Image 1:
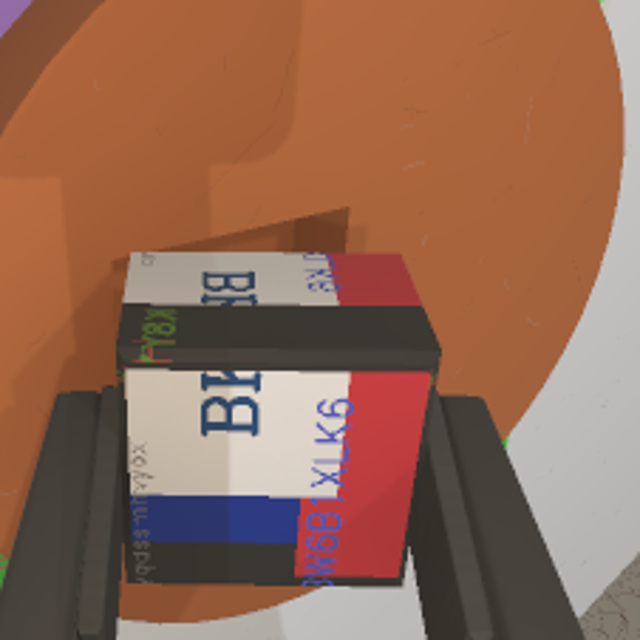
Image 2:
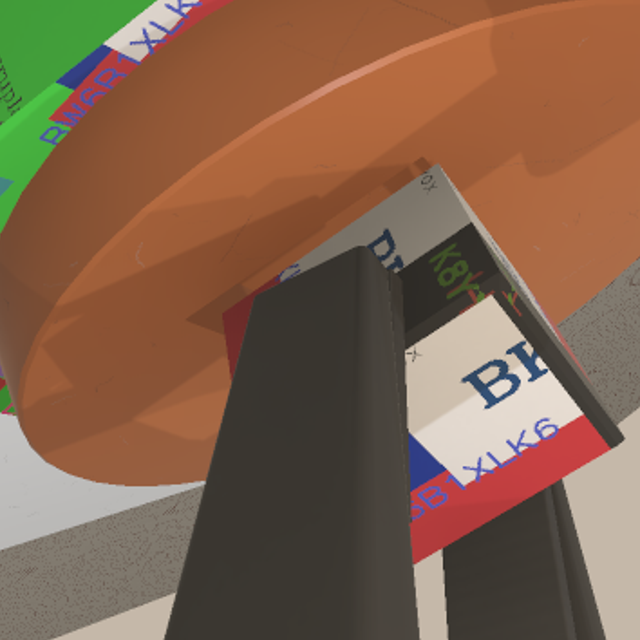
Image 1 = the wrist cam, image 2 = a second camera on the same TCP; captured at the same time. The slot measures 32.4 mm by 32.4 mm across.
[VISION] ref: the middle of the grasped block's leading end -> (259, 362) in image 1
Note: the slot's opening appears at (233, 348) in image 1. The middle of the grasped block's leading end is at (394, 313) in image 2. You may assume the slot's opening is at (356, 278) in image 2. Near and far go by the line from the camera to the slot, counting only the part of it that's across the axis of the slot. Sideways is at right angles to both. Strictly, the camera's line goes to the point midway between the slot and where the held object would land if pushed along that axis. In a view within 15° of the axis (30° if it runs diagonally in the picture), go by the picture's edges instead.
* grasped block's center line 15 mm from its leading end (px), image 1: (266, 438)
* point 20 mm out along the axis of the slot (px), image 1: (326, 434)
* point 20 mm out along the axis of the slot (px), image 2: (430, 416)
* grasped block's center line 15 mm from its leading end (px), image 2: (427, 398)
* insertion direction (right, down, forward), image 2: [-0.42, -0.81, 0.41]
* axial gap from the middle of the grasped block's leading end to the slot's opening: 7.1 mm
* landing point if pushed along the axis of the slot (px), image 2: (369, 267)
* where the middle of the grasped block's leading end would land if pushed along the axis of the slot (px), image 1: (229, 334)
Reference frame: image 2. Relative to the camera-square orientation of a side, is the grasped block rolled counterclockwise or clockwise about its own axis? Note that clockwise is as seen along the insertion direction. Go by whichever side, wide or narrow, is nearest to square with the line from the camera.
counterclockwise
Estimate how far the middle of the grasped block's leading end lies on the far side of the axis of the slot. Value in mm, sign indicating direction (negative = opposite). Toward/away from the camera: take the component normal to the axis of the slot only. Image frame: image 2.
-1.1
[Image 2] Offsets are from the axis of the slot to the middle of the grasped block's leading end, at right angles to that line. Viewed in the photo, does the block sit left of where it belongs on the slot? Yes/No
No
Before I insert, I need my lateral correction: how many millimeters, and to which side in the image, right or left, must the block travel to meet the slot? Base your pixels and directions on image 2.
2.1 mm, left
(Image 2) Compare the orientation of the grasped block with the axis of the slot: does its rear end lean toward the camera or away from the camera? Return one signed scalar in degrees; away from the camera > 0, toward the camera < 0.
-28.7
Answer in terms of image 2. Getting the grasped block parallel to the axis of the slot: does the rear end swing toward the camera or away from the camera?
away
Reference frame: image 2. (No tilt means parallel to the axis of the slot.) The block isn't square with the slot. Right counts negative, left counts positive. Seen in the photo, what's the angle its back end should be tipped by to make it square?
-5.1°
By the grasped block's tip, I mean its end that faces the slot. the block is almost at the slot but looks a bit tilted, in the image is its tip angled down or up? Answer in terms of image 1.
its tip is angled up.
